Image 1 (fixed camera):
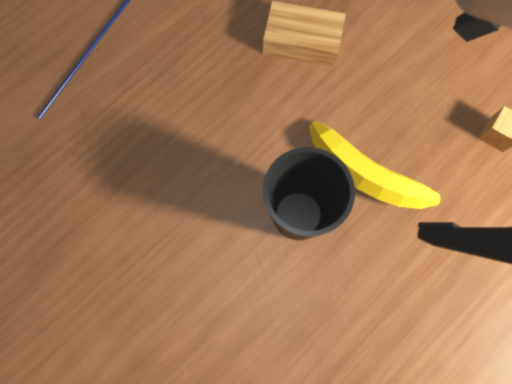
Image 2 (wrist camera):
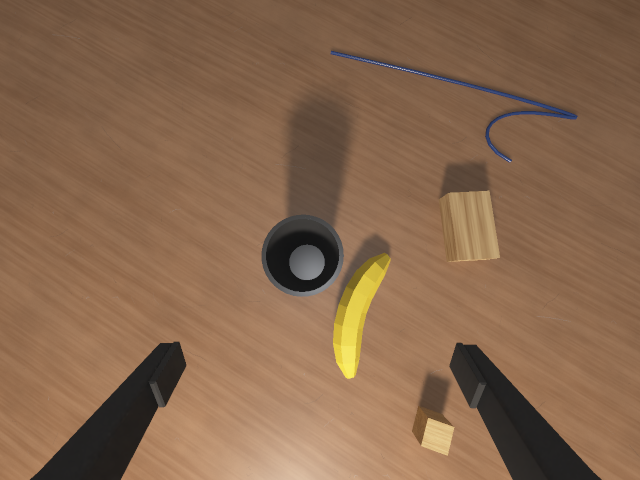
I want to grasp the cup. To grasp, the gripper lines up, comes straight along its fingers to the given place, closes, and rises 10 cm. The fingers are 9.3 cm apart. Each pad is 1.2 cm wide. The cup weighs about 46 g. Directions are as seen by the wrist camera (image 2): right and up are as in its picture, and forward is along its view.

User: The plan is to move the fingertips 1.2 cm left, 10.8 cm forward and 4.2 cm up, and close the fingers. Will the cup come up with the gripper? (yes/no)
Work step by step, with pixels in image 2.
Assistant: Open fingertips: (240, 236) and (365, 237)
Their height above the table: 9.0 cm
Way in: clear.
Between the pads: nothing. They close 0.6 cm short of it.
Answer: no

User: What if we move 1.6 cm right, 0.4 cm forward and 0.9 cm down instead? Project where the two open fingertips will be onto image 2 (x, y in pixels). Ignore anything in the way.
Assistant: (233, 374) and (491, 375)

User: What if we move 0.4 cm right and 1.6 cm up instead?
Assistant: (194, 307) and (462, 308)

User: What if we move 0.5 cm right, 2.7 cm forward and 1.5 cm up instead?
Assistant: (226, 293) and (434, 294)
